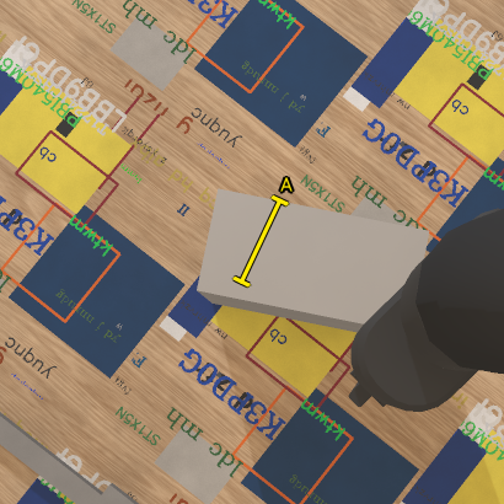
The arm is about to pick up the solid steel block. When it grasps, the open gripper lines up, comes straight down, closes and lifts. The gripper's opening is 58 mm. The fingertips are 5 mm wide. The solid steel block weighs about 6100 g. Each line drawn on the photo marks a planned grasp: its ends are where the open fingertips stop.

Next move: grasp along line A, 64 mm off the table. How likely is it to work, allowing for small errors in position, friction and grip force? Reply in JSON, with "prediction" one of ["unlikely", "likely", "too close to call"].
{"prediction": "unlikely"}
